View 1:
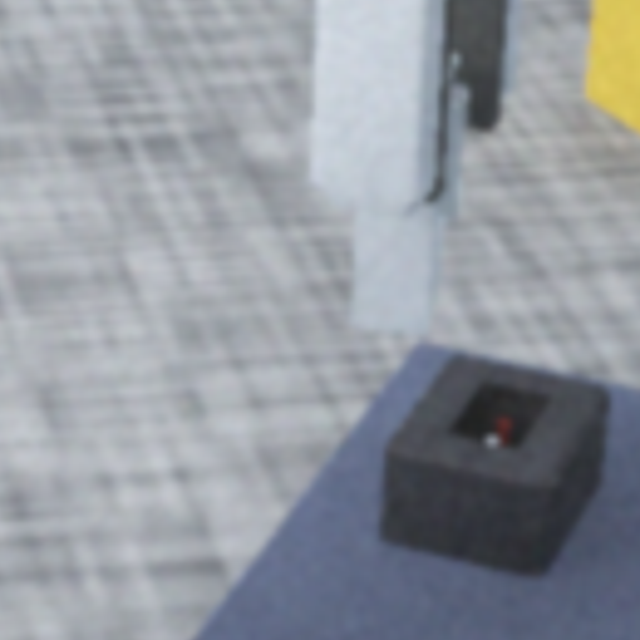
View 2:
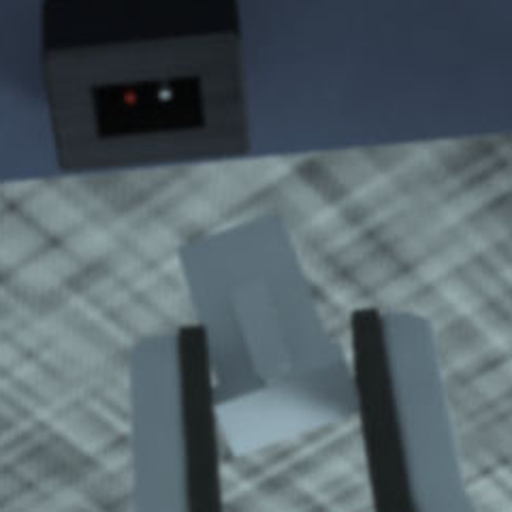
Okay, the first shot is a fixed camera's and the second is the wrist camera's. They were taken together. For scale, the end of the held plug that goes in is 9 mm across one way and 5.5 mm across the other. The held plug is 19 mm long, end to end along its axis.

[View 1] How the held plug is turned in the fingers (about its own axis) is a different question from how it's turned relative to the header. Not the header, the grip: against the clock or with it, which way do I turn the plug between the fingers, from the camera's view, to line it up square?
with

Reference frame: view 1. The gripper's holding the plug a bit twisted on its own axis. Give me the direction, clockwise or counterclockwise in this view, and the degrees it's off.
Counterclockwise, 12°

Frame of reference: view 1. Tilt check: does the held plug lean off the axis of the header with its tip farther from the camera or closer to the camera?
farther

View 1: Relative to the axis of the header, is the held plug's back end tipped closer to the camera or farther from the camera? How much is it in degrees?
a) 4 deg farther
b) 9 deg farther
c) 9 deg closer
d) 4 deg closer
c

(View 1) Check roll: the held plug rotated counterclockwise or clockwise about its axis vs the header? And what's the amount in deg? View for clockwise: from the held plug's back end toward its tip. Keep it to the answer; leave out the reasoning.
counterclockwise, 12 deg

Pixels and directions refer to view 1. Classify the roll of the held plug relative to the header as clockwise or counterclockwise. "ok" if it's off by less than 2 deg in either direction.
counterclockwise

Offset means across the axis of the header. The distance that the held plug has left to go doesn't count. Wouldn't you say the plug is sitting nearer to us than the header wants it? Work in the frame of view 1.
Yes

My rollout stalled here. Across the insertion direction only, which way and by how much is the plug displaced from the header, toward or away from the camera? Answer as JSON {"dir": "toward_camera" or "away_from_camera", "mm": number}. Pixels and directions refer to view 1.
{"dir": "toward_camera", "mm": 4}
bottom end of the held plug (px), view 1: (397,299)
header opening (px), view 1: (500,414)
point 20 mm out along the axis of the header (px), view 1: (520,180)
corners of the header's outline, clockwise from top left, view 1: (482,380), (554,396), (518,450), (444,433)
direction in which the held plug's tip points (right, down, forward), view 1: [0.03, 0.81, 0.58]
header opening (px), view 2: (148,107)
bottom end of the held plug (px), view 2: (236,249)
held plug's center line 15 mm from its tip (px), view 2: (278,375)
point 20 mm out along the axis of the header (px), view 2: (156,268)
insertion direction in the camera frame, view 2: [-0.05, -0.62, 0.78]
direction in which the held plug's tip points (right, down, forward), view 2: [-0.20, -0.58, 0.79]
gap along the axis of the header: 11 mm
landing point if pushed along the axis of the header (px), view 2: (227,161)
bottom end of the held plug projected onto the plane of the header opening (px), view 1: (388,432)
